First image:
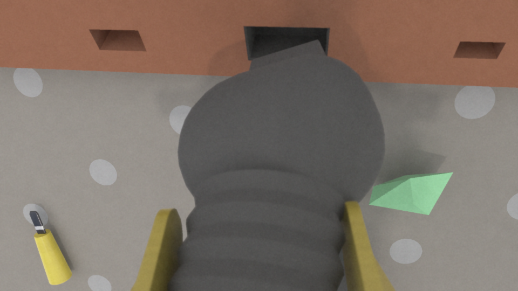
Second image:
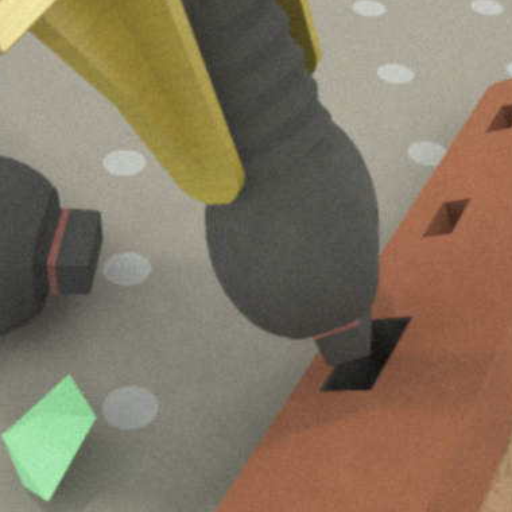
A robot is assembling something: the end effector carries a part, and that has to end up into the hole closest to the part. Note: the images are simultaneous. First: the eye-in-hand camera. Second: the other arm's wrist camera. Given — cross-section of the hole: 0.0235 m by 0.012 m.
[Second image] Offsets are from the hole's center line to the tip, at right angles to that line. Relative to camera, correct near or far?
Far
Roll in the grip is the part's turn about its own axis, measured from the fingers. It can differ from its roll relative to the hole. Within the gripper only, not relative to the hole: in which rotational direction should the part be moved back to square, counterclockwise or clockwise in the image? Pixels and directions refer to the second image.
Clockwise
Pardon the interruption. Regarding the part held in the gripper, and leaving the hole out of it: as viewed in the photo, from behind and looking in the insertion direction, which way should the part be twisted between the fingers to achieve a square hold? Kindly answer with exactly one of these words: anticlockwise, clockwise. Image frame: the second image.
clockwise
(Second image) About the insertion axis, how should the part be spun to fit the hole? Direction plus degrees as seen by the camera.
CW 24°
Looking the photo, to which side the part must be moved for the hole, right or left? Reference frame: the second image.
Right
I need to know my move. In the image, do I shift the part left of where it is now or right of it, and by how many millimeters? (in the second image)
Right of it, 1 mm
